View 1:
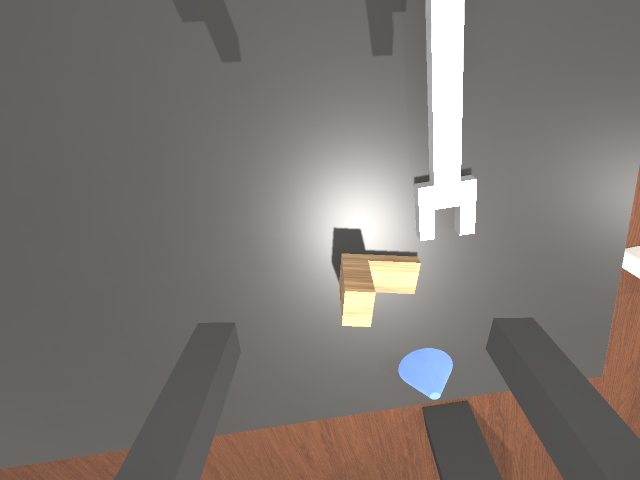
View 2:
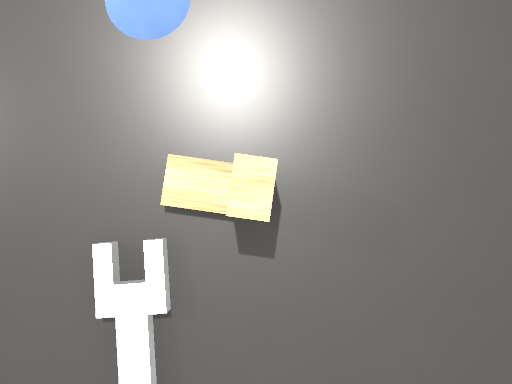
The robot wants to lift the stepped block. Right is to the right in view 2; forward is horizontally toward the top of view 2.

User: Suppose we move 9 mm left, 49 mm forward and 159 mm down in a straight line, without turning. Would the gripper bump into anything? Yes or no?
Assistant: No
